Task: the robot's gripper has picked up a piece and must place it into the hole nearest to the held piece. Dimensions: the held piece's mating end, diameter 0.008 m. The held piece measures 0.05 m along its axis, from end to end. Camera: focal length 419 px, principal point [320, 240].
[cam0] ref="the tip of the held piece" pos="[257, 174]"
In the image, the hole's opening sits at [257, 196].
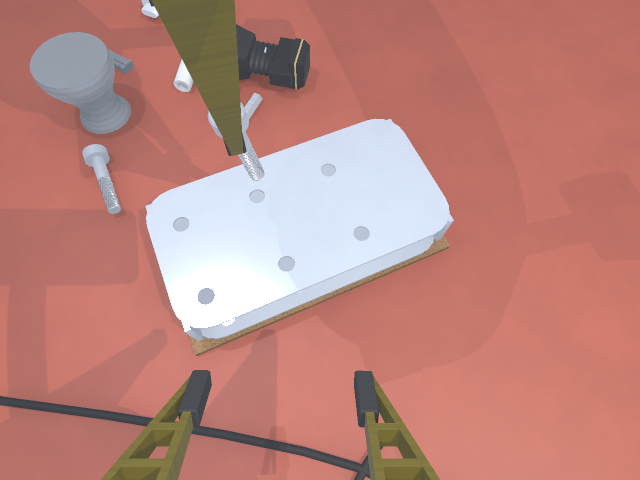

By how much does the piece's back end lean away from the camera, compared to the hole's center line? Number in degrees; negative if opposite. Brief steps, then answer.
If it were straight, the piece would be seen about 33° from end-on
It's seen about 33° from end-on
Its back end leans 33 - 33 = 0°
Final answer: 0

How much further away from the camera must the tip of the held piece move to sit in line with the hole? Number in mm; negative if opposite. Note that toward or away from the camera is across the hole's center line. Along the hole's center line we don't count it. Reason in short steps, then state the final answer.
Tip at [257, 174], hole at [257, 196]
Gap along the axis ≈ 28.4 mm
Pushed straight in, it lands at [263, 200]
Its miss has a component of 5.9 px nearer to the camera
Scale that way ≈ 1.52 px/mm
Offset = 5.9 / 1.52 = 3.9 mm
Final answer: 3.9

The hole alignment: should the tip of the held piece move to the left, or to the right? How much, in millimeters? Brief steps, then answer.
Tip at [257, 174], hole at [257, 196]
Gap along the axis ≈ 28.4 mm
Pushed straight in, it lands at [263, 200]
Its miss has a component of 4.9 px to the right
Scale that way ≈ 1.75 px/mm
Offset = 4.9 / 1.75 = 2.8 mm
Final answer: 2.8 mm left

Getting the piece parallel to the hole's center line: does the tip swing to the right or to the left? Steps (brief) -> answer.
Tip at [257, 174]
10 mm back along its center line: [252, 164]
If it were straight, that would be at [254, 163]
The difference has a component of 2.9 px to the left
At about 2.05 px/mm, that's 2.9 / 2.05 = 1.4 mm
Its back end leans asin(1.4 / 10) = 8° that way, so its tip points to the right
Final answer: Left

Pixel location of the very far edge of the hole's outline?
[255, 189]

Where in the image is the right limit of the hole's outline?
[264, 194]

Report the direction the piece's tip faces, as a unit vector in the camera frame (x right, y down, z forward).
[0.12, 0.35, 0.93]

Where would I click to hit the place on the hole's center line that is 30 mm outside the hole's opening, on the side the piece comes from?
[250, 167]

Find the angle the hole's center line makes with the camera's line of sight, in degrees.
30

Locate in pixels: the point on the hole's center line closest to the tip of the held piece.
[250, 169]
